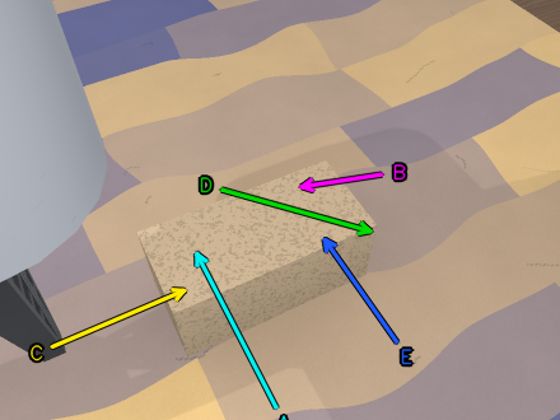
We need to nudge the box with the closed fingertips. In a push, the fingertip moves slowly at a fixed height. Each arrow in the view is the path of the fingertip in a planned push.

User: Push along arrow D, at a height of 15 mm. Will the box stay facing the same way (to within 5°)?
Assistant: No.
